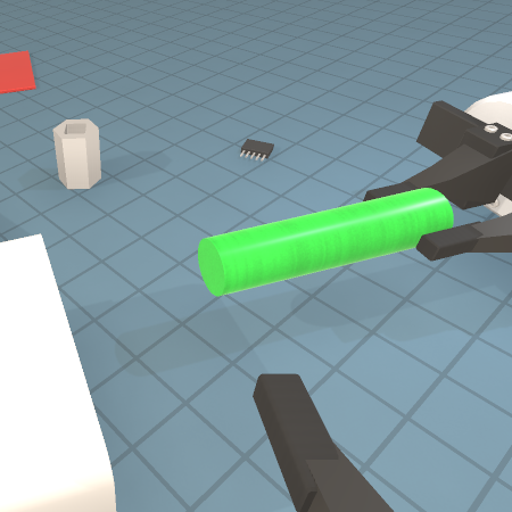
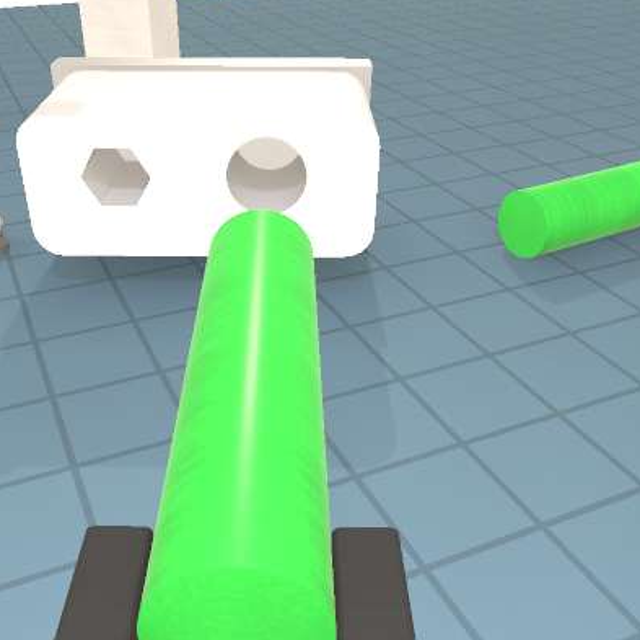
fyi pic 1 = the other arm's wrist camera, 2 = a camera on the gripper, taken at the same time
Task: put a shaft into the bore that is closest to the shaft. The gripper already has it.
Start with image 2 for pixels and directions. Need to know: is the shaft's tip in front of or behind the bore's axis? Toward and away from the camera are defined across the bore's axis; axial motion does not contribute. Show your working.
Image 2: tip at [261, 258], bore at [266, 178]
Image 1: tip at [210, 267], bore at [60, 312]
Let g be the gap along the axis, d the offset away from image 2's camera, and s the offset to the right in image 2
s ≈ 0.0 mm
In image 2 it looks 17.6 mm out along the axis: 0.36 g + 0.93 d = 17.6
In image 1 it looks 61.8 mm out along the axis: 1.0 g - 0.04 d - 0.05 s = 61.8
Solving: g = 61.6 mm, d = -4.9 mm
So: in front
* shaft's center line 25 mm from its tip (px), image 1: [268, 253]
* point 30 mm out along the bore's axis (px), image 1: [134, 294]
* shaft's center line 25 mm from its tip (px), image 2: [257, 316]
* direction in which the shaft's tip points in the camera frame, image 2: [0.01, -0.55, 0.84]
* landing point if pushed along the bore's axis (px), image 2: [267, 162]
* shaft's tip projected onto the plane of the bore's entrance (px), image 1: [58, 303]
